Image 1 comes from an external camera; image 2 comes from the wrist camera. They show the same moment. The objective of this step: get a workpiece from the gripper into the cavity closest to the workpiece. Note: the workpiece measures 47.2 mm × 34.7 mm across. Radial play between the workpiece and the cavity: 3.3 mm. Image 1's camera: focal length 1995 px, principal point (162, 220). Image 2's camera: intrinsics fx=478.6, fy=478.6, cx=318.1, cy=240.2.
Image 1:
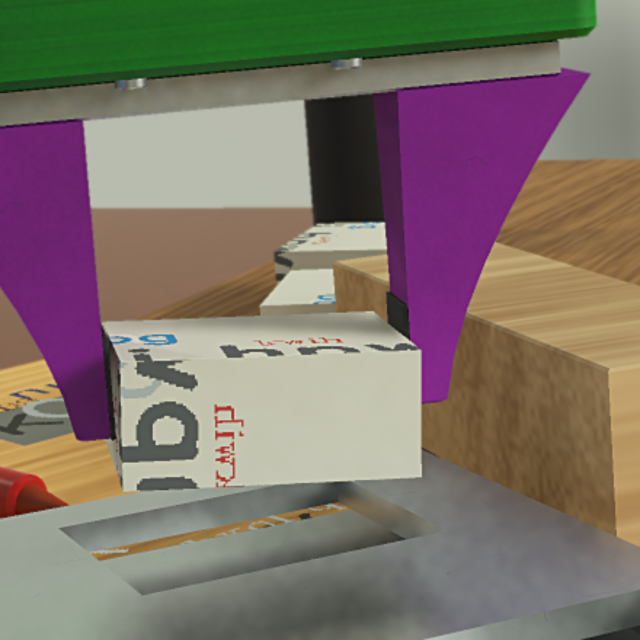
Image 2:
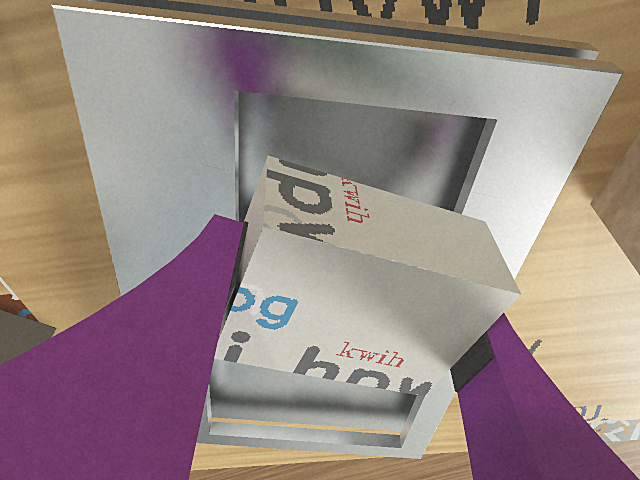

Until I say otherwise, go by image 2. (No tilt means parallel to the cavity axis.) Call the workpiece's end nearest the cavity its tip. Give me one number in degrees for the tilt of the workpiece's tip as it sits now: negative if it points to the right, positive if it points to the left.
+4°
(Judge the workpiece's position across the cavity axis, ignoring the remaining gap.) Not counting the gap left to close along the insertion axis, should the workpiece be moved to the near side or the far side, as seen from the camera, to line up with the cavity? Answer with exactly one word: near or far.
near
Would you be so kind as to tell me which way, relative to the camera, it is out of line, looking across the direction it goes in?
Away from the camera
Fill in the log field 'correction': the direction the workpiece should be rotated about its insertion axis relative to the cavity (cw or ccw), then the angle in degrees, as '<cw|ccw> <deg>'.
ccw 15
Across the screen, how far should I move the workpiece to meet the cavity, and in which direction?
1.6 mm to the right
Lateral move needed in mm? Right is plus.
1.6 mm
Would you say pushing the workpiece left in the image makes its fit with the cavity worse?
Yes
